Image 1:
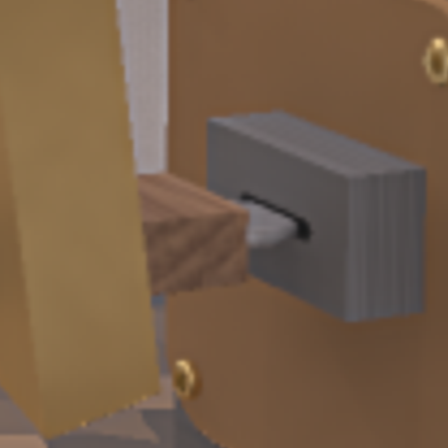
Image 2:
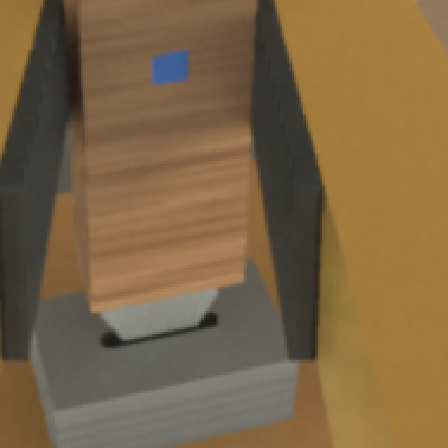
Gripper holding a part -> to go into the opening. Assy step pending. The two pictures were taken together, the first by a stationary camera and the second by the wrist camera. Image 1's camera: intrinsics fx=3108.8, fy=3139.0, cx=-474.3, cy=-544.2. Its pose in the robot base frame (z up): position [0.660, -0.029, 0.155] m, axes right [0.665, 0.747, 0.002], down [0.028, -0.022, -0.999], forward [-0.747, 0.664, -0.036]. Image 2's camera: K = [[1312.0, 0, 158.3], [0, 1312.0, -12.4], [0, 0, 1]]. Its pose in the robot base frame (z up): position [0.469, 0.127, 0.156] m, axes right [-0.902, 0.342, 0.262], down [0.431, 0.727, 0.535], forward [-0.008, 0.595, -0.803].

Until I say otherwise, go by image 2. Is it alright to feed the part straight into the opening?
Yes. It's lined up and straight, so guide it straight in.
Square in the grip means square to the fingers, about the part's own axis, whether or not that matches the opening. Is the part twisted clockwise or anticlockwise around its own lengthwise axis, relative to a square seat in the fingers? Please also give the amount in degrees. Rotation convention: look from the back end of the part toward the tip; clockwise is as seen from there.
15° anticlockwise
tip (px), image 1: [273, 217]
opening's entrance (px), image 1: [274, 216]
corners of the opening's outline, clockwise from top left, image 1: [240, 190], [310, 222], [310, 243], [240, 211]
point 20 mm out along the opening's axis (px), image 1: [98, 237]
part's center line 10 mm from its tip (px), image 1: [186, 228]
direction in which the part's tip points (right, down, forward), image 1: [0.93, -0.02, 0.36]
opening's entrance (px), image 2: [159, 329]
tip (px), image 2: [159, 328]
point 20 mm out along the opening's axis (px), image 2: [159, 176]
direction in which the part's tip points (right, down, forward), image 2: [0.00, 0.84, 0.55]
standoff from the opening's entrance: 0.2 mm
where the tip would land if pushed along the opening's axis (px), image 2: [159, 329]
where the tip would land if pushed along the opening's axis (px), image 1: [274, 217]
